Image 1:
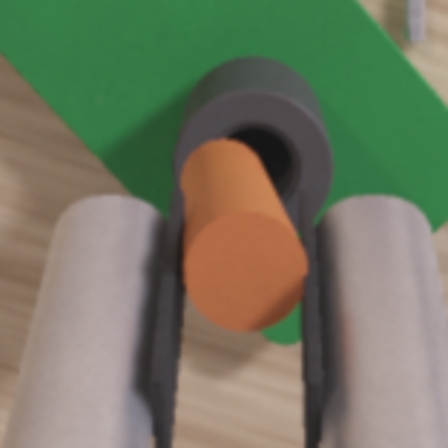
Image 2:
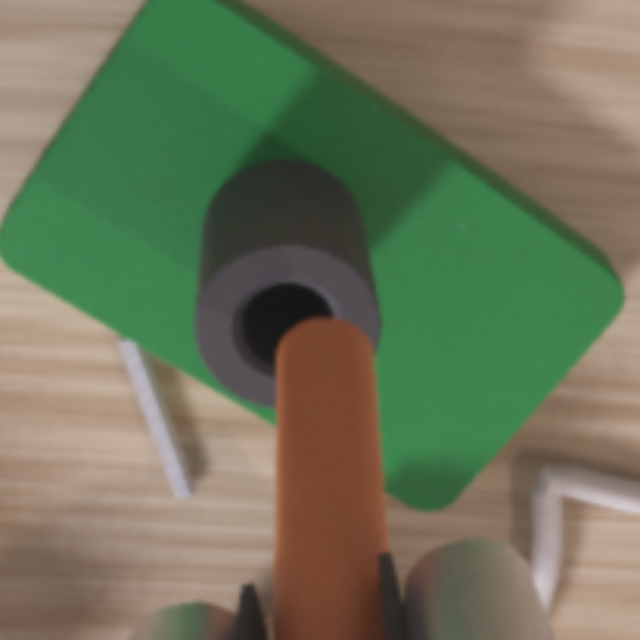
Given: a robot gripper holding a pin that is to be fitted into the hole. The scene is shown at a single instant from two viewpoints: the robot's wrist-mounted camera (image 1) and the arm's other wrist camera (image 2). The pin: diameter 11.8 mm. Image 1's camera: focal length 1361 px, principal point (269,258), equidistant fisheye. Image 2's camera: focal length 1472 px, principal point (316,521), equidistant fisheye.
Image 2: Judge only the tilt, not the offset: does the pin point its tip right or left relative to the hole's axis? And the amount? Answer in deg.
2 degrees right
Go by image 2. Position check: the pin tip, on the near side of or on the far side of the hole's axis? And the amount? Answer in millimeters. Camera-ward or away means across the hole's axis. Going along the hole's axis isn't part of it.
0 mm
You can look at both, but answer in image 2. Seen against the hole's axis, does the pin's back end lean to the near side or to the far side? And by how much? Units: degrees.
7 degrees to the far side
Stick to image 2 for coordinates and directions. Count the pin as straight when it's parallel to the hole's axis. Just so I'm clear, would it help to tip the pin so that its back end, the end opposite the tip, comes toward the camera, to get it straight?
Yes
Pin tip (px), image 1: (222,181)
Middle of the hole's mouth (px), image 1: (253,169)
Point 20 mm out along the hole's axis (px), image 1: (253,204)
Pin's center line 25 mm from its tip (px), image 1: (230,209)
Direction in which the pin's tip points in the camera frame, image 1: [-0.07, -0.19, 0.98]
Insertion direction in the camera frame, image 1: [-0.02, -0.30, 0.95]
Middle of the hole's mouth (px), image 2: (288,329)
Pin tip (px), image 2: (325,358)
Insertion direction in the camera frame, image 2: [-0.04, -0.55, 0.83]
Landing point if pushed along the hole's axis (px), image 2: (322,325)
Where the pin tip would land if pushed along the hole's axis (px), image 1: (223,165)
